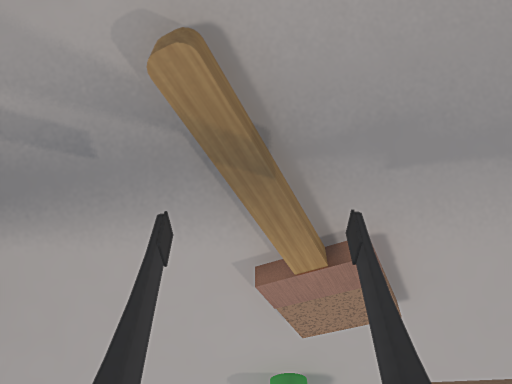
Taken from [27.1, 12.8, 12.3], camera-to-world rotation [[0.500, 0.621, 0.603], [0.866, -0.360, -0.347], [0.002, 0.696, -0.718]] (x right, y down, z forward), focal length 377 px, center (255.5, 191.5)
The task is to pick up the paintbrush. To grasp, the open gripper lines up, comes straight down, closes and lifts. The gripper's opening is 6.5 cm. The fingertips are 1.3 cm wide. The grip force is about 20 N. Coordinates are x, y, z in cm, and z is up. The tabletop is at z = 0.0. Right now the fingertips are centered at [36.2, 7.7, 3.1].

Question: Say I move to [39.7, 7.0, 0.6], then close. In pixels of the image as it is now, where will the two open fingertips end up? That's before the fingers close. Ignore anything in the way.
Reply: [215, 230] and [351, 229]

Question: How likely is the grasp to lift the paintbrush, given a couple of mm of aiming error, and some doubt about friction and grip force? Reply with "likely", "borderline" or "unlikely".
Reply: likely

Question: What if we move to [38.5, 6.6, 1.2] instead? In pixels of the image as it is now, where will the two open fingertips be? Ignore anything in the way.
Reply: [191, 227] and [336, 226]

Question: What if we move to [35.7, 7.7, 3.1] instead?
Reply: [163, 216] and [343, 214]

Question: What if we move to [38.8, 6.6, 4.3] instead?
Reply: [186, 292] and [350, 291]
